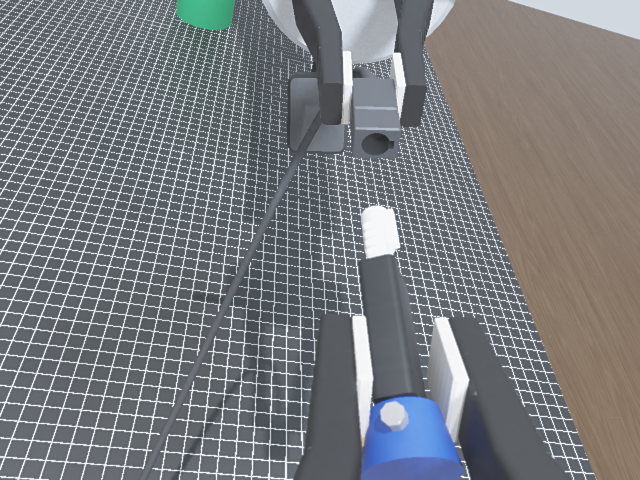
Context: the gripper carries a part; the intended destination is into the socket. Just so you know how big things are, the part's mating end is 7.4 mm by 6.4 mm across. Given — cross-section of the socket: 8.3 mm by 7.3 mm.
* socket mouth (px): [375, 144]
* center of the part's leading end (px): [374, 215]
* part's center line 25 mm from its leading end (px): [388, 308]
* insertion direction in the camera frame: [0.01, -0.75, 0.67]
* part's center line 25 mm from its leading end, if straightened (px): [381, 308]
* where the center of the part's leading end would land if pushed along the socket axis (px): [369, 143]

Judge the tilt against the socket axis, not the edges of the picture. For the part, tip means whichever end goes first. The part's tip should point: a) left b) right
b

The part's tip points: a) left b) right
a

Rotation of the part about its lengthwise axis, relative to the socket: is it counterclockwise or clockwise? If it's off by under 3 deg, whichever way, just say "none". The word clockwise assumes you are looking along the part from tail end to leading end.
counterclockwise

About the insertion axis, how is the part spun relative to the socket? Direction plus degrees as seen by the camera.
CCW 21°
